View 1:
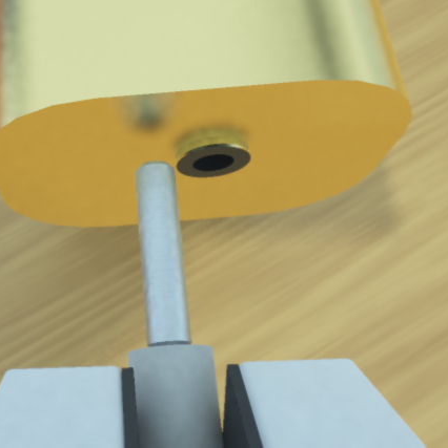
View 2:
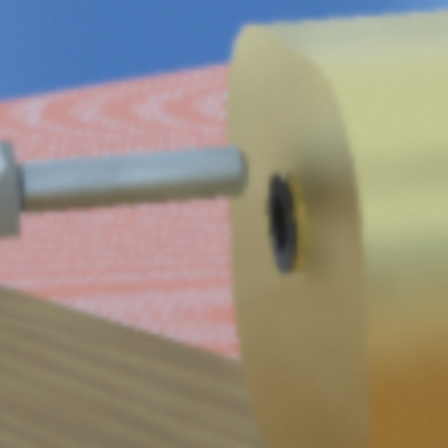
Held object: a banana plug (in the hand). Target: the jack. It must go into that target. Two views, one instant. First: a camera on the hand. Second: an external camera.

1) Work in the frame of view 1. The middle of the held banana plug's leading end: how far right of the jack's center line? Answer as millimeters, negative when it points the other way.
-6.0

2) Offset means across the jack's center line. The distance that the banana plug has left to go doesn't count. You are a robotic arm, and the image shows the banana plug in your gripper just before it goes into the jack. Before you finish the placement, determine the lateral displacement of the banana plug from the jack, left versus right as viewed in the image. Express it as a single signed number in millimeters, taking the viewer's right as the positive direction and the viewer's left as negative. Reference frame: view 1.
-6.0 mm

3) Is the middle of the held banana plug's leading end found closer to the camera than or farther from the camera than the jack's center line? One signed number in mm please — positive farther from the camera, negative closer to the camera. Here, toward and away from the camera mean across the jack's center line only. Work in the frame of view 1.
-3.7

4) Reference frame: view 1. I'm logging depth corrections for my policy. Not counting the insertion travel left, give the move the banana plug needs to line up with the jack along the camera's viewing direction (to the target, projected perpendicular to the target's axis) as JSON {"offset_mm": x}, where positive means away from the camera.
{"offset_mm": 3.7}

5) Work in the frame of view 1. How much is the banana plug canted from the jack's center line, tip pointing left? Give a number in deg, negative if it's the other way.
-1
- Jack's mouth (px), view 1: (213, 162)
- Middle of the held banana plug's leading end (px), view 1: (154, 166)
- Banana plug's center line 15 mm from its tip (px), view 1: (167, 317)
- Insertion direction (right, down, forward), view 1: [-0.07, -0.91, 0.41]
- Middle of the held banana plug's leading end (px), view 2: (244, 170)
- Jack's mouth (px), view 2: (280, 224)
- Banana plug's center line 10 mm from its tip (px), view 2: (117, 180)
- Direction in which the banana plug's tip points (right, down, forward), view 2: [0.99, -0.08, 0.14]
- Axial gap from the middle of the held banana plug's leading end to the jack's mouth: 1.2 mm
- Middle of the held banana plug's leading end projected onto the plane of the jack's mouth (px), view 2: (259, 169)
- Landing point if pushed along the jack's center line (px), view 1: (153, 155)
